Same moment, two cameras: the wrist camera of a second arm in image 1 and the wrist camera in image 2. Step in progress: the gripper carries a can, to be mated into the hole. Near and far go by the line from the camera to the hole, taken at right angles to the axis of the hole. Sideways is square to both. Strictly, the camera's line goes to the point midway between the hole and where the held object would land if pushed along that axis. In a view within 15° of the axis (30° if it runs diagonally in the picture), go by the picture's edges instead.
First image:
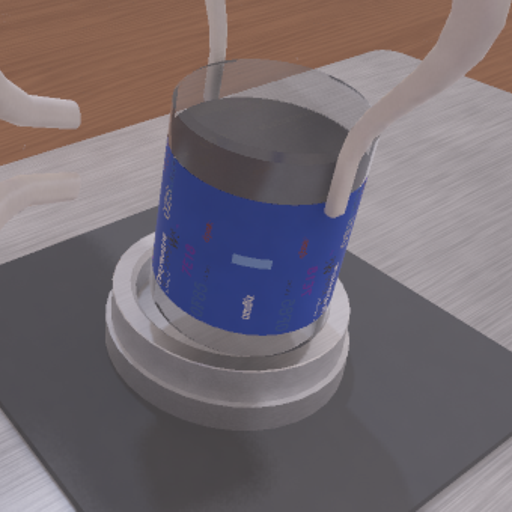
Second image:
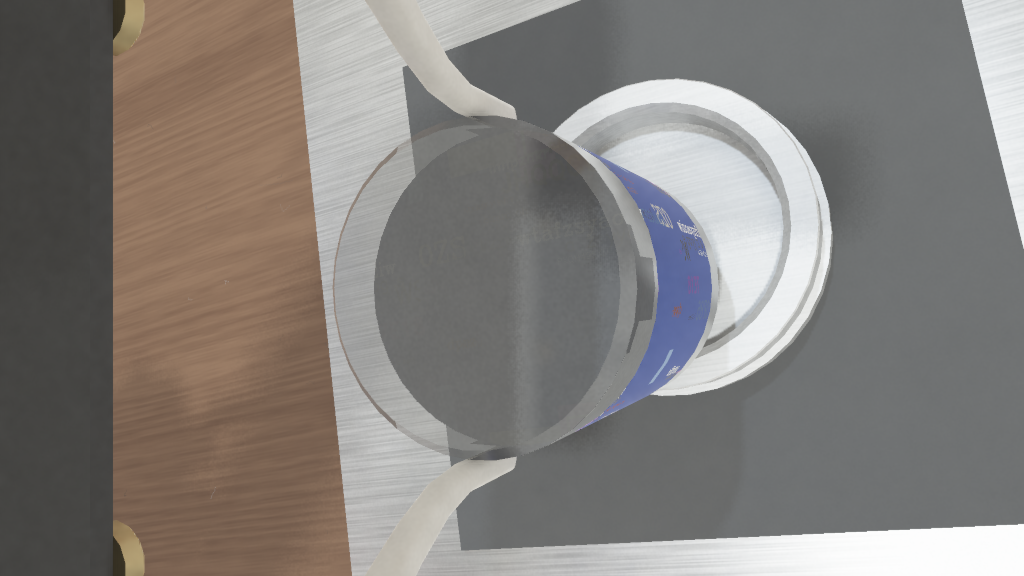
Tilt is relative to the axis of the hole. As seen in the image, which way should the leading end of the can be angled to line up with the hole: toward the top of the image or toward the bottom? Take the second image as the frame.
bottom

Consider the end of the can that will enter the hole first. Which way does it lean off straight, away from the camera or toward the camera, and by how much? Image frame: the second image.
Away from the camera, 2°

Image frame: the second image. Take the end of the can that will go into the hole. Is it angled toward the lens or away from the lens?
Away from the lens

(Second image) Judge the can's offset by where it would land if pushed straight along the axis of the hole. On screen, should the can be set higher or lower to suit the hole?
higher

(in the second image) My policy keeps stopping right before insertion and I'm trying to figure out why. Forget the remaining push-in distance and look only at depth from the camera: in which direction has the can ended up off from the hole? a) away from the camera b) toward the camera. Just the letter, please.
a
